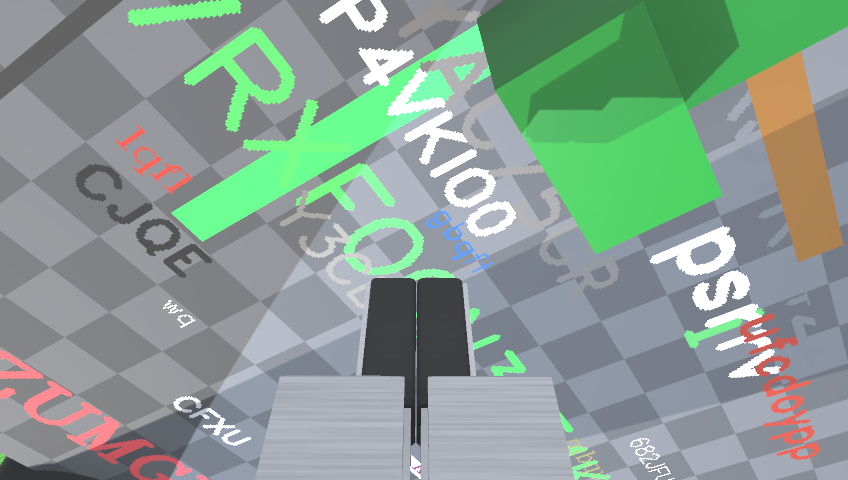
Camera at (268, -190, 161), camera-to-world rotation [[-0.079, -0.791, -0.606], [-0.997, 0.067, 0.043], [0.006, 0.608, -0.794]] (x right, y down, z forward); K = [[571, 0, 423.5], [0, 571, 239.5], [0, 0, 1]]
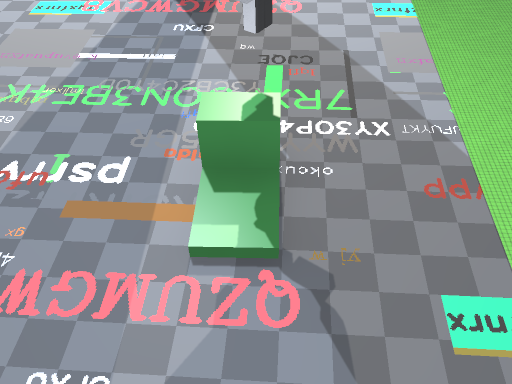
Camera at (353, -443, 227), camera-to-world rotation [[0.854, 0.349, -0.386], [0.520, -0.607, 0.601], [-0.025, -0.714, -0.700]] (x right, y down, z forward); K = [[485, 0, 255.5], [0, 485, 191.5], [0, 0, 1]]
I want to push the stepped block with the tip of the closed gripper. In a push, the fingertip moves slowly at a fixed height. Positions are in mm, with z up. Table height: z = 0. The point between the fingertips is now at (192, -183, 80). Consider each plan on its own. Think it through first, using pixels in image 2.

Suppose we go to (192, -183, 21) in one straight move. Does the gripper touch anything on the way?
Path of the gripper's tip: (258, 26) to (259, 102)
Height above the table: 80 mm to 21 mm
Nothing is in the way.
Answer: No

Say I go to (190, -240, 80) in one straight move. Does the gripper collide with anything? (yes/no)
Path of the gripper's tip: (258, 26) to (205, 64)
Height above the table: 80 mm to 80 mm
Nothing is in the way.
Answer: no

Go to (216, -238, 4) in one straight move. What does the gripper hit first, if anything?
Path of the gripper's tip: (258, 26) to (249, 172)
Height above the table: 80 mm to 4 mm
After 40 mm, a finger hits the stepped block at (253, 96).
Answer: The stepped block
